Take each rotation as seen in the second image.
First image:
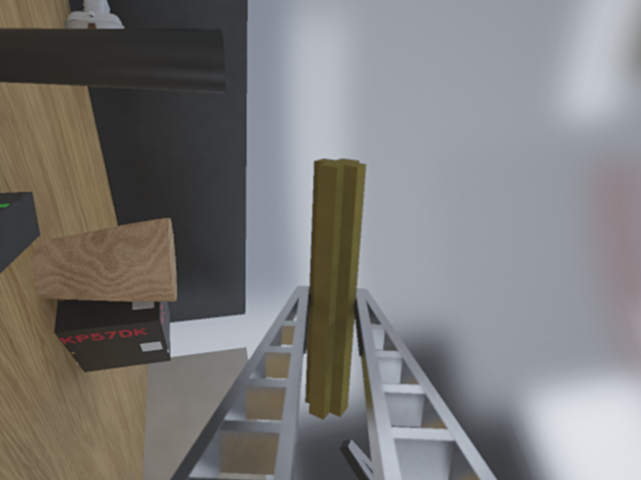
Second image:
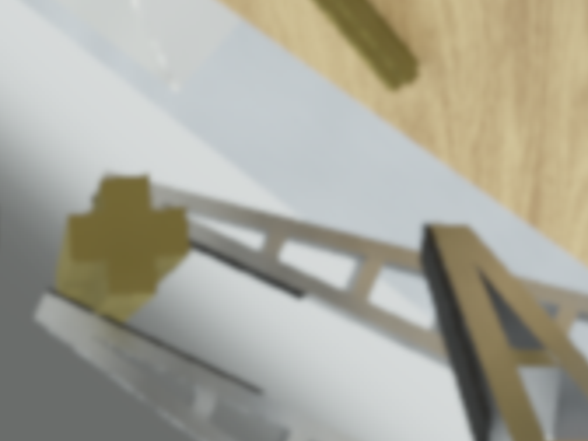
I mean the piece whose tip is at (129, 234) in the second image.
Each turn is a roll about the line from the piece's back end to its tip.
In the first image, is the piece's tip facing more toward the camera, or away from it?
away

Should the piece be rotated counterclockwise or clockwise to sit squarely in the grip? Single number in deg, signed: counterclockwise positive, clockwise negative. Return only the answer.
-29

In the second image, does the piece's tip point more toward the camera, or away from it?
toward
